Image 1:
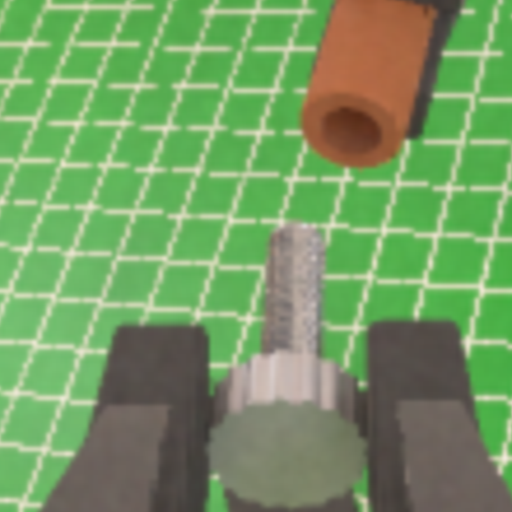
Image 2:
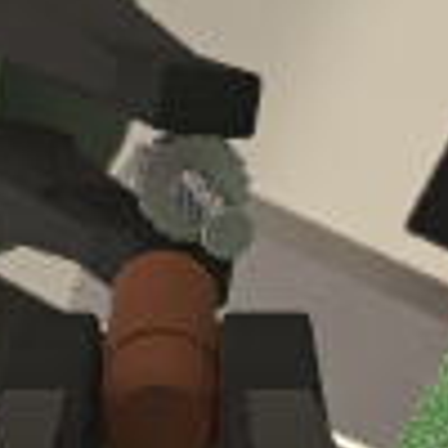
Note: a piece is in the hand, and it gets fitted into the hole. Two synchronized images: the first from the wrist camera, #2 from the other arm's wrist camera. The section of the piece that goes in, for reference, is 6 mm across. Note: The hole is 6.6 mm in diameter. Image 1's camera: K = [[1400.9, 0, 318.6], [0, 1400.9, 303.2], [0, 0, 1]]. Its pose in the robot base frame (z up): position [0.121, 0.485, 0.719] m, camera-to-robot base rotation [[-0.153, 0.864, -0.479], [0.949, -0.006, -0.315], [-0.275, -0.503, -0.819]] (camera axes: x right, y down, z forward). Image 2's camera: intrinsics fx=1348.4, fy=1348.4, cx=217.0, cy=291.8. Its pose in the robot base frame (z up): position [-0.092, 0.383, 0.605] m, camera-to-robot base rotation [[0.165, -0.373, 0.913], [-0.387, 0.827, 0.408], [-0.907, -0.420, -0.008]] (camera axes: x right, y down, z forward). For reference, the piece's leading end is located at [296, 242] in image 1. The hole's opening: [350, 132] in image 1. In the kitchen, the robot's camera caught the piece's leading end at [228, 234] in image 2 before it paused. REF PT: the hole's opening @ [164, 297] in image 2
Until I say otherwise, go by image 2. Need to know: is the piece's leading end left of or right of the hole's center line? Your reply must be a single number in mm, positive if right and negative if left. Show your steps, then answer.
Tip at [228, 234], hole at [164, 297]
Gap along the axis ≈ 10.4 mm
Pushed straight in, it lands at [230, 275]
Its miss has a component of 66.5 px right
Scale that way ≈ 9.6 px/mm
Offset = 66.5 / 9.6 = 6.9 mm
Answer: +6.9

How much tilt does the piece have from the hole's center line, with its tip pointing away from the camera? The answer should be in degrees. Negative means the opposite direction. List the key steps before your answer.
Tip at [228, 234]
20 mm back along its center line: [199, 194]
If it were straight, that would be at [224, 168]
The difference has a component of 24.6 px away from the camera
At about 7.49 px/mm, that's 24.6 / 7.49 = 3.3 mm
Its tail end leans asin(3.3 / 20) = 9° that way, so its tip points toward the camera
Answer: -9

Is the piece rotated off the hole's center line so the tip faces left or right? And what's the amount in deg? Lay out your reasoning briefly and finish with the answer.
Tip at [228, 234]
20 mm back along its center line: [199, 194]
If it were straight, that would be at [224, 168]
The difference has a component of 25.1 px left
At about 8.04 px/mm, that's 25.1 / 8.04 = 3.1 mm
Its tail end leans asin(3.1 / 20) = 9° that way, so its tip points right
Answer: right, 9°

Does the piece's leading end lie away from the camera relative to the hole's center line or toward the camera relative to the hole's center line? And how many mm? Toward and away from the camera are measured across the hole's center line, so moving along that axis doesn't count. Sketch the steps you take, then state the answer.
Image 2: tip at [228, 234], hole at [164, 297]
Image 1: tip at [296, 242], hole at [350, 132]
Let g be the gap along the axis, d the offset away from image 2's camera, and s the offset to the right in image 2
s ≈ 6.9 mm
In image 2 it looks 7.3 mm out along the axis: 0.45 g - 0.89 d + 0.05 s = 7.3
In image 1 it looks 12.3 mm out along the axis: 0.69 g - 0.02 d + 0.72 s = 12.3
Solving: g = 10.6 mm, d = -2.5 mm
Answer: toward, 2.5 mm
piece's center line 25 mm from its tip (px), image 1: [288, 422]
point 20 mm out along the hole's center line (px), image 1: [310, 274]
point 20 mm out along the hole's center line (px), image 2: [167, 220]
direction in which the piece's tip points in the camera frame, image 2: [0.17, 0.29, -0.94]
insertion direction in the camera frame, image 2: [0.02, 0.45, -0.89]
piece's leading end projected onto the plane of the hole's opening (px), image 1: [317, 172]
